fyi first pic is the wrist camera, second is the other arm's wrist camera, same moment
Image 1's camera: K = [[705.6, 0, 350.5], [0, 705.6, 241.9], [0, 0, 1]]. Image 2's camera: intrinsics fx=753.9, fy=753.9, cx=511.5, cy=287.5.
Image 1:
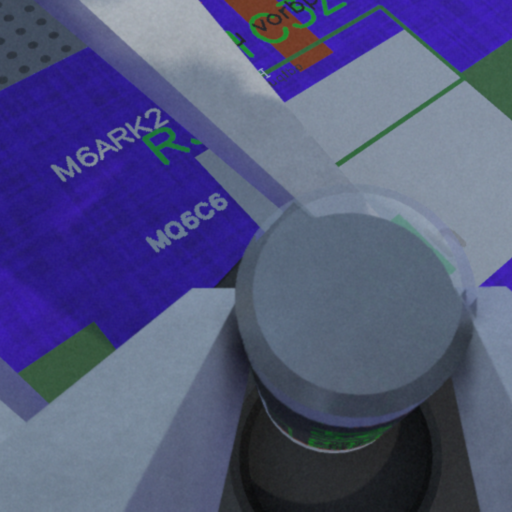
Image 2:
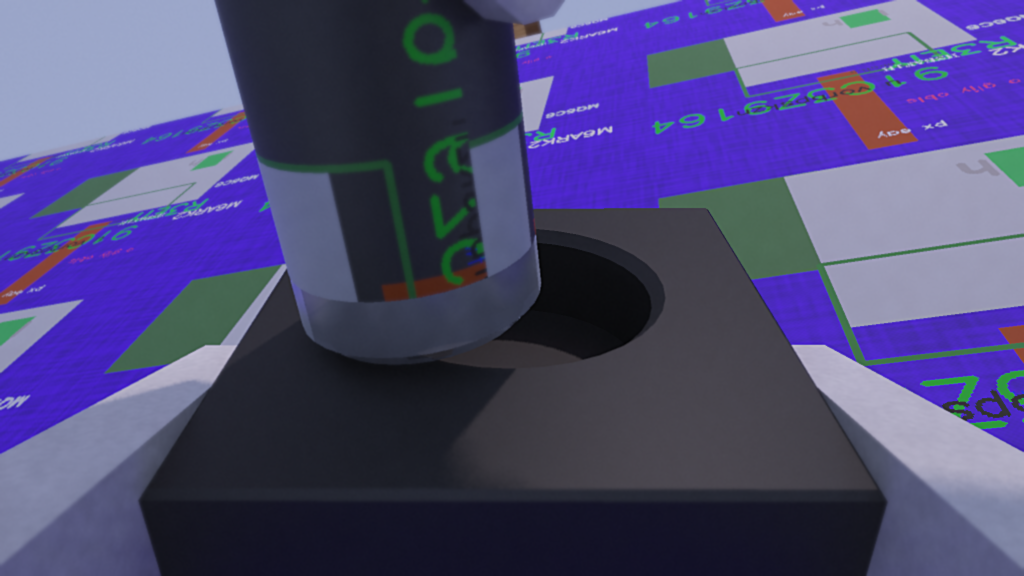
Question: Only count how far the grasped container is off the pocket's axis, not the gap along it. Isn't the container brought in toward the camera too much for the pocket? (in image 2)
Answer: Yes
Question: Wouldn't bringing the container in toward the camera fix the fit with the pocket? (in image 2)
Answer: No
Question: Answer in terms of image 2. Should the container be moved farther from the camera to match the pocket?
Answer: Yes
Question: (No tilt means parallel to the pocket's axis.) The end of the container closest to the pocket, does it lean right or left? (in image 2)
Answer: It leans right.
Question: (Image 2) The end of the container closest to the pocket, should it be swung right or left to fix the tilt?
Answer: It should be swung left.
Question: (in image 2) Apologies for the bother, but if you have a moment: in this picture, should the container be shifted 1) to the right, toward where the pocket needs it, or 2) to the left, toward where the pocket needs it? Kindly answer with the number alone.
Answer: 1
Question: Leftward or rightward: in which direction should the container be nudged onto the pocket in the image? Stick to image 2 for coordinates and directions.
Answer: Rightward
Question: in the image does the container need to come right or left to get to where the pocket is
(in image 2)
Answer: right
